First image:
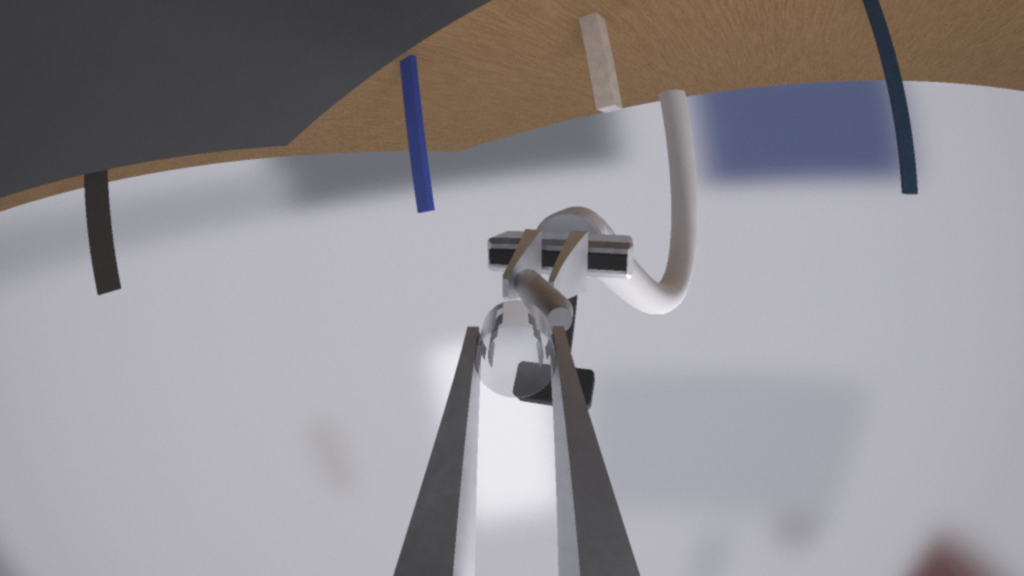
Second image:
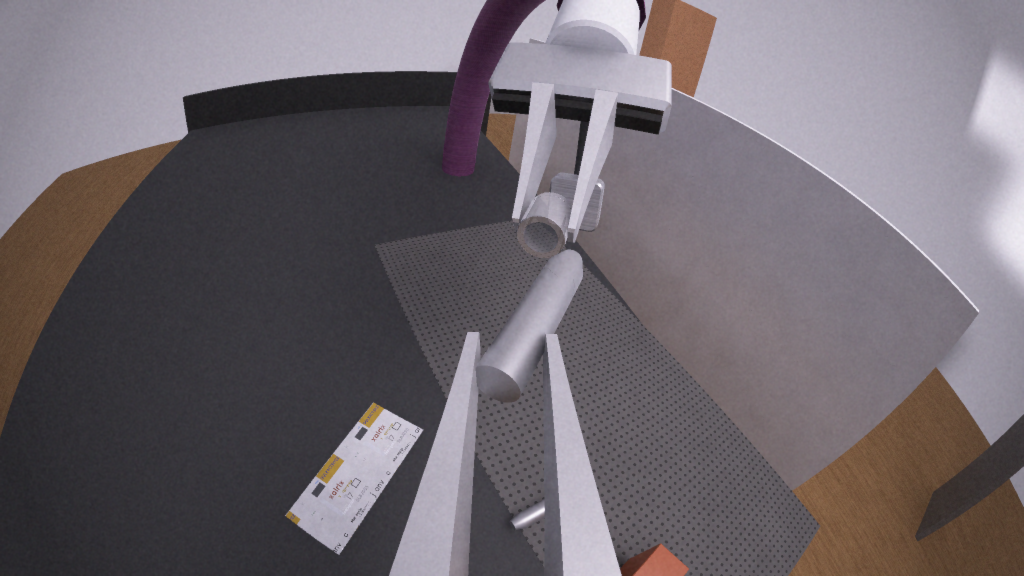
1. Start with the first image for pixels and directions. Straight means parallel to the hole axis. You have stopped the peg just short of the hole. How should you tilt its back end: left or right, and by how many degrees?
Right, 8°

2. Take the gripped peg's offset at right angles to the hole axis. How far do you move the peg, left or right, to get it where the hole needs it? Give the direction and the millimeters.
15.7 mm left

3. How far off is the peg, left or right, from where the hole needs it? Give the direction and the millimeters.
15.7 mm right

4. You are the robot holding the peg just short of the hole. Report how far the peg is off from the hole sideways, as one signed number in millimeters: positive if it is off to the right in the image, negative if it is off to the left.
+15.7 mm
